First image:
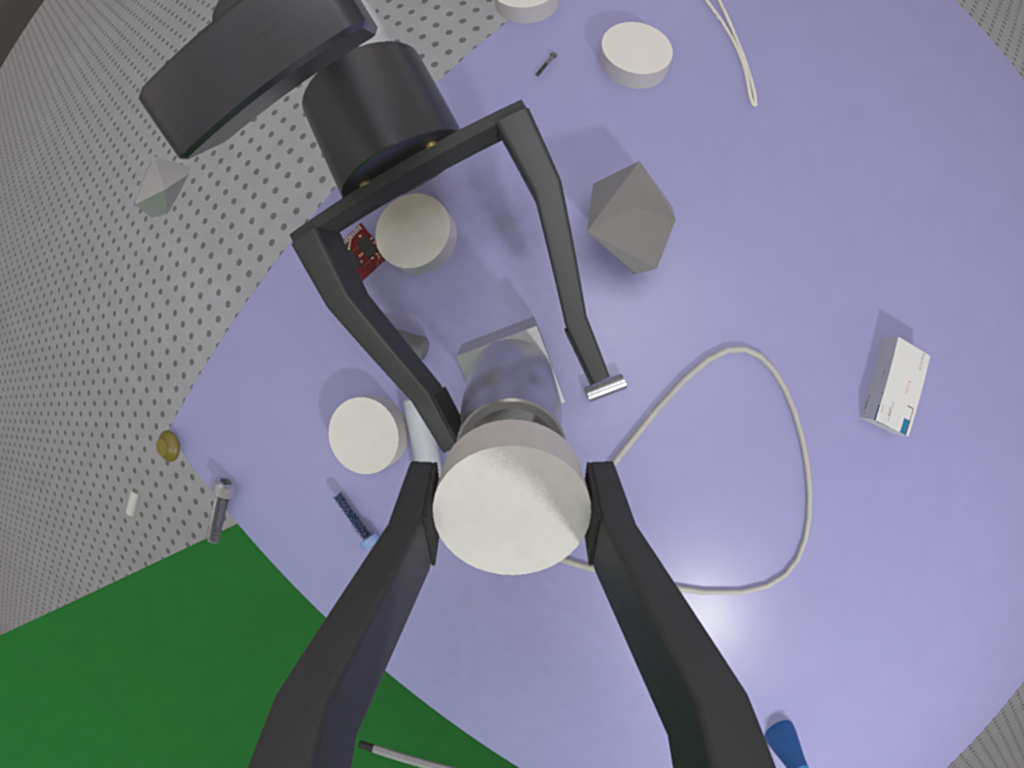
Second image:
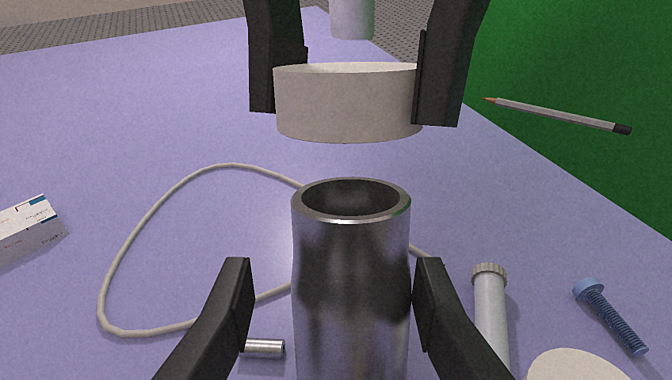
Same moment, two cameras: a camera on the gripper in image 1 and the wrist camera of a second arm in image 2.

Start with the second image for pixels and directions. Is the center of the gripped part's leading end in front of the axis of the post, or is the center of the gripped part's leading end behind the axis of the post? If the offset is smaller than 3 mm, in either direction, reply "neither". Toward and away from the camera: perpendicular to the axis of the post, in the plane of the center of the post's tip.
neither
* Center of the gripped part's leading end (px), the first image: (512,484)
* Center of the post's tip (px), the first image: (511,450)
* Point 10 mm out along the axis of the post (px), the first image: (511,463)
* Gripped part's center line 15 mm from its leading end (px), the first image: (511,508)
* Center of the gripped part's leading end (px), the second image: (349,126)
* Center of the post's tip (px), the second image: (350,195)
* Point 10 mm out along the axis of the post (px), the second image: (350,168)
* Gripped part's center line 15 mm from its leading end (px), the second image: (349,79)
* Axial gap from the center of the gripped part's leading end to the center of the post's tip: 25 mm
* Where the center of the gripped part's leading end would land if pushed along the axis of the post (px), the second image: (349,195)
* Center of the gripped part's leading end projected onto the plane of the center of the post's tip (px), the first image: (512,450)
